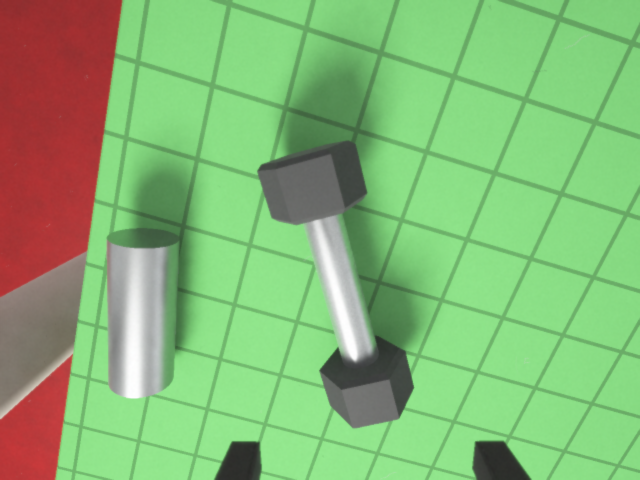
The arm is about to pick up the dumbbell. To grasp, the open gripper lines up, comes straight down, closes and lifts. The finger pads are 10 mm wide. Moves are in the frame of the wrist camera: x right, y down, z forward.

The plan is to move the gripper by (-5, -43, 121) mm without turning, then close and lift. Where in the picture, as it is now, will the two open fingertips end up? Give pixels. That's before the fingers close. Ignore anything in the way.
(282, 275) and (388, 274)

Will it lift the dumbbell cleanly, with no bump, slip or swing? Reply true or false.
false

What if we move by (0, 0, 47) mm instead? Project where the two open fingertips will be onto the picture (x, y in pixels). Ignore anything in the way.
(277, 395) and (430, 394)
